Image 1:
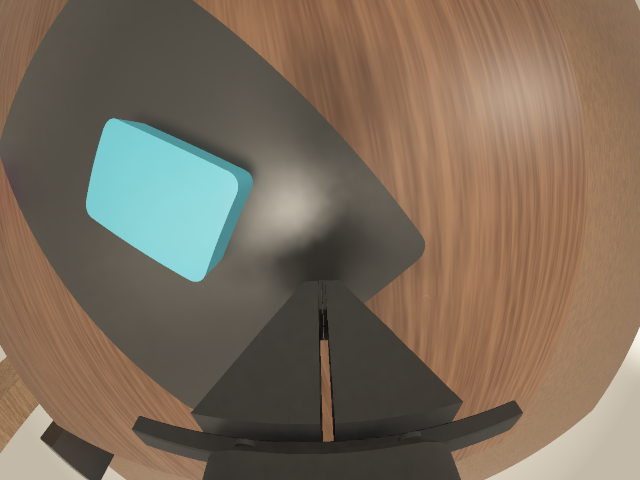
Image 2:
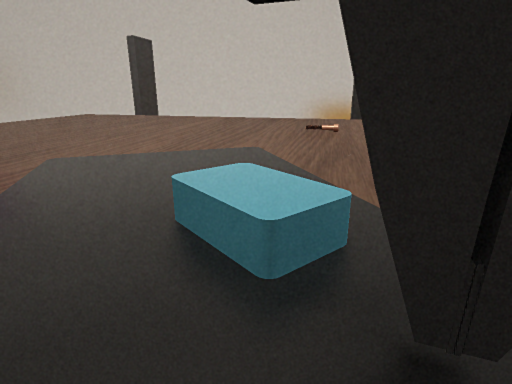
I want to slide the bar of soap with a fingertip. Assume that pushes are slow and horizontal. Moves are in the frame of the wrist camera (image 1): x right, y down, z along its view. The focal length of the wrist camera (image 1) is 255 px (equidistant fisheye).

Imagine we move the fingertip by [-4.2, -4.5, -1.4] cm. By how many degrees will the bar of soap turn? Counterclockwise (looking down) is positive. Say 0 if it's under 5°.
14
